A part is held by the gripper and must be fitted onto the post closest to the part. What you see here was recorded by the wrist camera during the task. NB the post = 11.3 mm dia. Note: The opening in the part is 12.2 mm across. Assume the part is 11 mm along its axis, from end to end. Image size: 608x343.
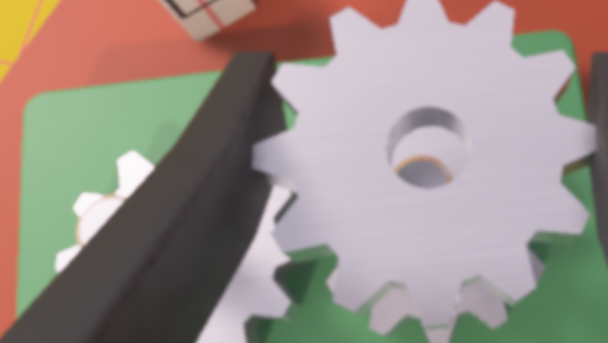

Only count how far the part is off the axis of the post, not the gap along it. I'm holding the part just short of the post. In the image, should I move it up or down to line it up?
down
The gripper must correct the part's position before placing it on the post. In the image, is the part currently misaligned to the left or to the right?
To the right
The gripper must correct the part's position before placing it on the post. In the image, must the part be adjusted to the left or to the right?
To the left
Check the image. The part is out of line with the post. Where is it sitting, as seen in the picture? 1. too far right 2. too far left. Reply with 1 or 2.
1
